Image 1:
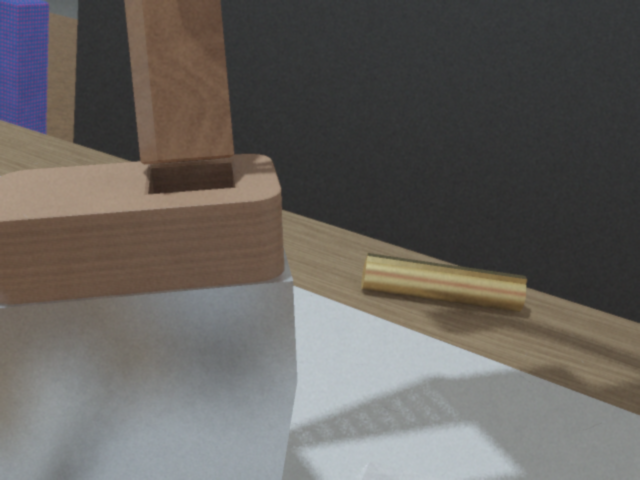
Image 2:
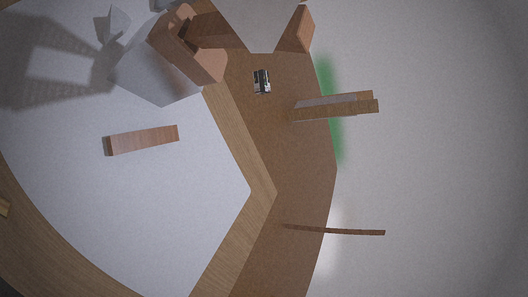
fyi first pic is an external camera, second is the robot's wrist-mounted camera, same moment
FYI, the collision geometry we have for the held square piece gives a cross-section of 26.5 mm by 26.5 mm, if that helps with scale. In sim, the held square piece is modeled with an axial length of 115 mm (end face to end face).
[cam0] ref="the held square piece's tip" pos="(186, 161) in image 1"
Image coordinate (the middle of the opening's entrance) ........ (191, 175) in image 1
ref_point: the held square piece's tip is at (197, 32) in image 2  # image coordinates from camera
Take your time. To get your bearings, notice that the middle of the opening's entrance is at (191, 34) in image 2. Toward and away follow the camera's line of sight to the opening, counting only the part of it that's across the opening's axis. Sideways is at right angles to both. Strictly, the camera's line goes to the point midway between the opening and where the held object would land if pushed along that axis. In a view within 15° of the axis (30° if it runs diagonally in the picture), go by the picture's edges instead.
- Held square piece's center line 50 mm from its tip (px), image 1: (172, 16)
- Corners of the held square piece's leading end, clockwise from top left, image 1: (144, 164), (159, 162), (230, 157), (210, 159)
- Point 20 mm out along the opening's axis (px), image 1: (186, 121)
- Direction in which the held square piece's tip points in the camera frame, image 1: [0.08, 0.99, 0.10]
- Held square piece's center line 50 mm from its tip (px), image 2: (234, 29)
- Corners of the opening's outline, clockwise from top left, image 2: (188, 16), (203, 34), (195, 53), (177, 34)
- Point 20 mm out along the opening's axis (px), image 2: (207, 28)
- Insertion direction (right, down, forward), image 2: [-0.93, 0.00, 0.36]
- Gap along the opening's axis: 6.0 mm
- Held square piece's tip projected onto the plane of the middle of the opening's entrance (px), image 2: (192, 34)
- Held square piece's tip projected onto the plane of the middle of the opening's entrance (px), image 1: (188, 177)
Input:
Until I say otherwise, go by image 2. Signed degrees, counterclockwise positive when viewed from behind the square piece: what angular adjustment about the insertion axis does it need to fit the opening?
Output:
-16.4
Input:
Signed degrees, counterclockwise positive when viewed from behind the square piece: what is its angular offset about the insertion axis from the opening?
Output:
+16.4
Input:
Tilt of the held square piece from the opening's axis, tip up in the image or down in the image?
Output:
Up
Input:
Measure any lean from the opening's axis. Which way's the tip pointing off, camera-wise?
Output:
Away from the camera.
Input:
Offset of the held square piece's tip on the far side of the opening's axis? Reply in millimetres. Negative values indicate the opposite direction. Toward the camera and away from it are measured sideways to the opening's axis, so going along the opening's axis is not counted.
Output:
1.7
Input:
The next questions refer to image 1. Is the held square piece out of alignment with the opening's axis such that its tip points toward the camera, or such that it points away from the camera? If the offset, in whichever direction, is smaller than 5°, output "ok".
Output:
Toward
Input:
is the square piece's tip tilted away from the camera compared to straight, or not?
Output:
no
